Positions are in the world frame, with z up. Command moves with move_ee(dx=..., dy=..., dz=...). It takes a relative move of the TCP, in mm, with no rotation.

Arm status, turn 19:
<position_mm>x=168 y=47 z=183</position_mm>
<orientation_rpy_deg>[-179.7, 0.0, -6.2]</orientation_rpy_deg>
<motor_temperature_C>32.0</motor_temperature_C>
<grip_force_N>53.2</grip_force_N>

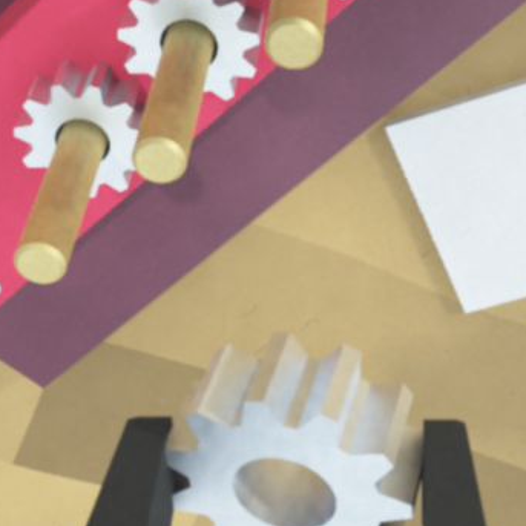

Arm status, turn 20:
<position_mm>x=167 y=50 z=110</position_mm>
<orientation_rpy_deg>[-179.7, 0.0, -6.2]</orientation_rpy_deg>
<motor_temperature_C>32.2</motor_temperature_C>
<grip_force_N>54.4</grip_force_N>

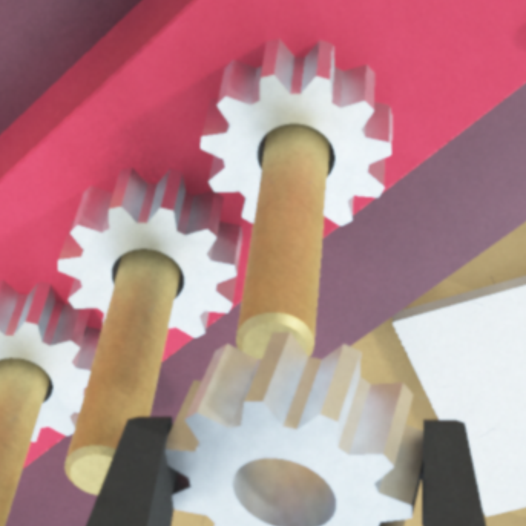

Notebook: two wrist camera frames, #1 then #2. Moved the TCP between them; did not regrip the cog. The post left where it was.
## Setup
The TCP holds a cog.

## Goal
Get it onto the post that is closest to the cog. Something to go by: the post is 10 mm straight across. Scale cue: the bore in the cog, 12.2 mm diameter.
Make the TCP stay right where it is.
move_ee(dx=0, dy=0, dz=0)
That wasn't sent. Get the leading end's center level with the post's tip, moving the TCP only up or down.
move_ee(dx=0, dy=0, dz=-14)
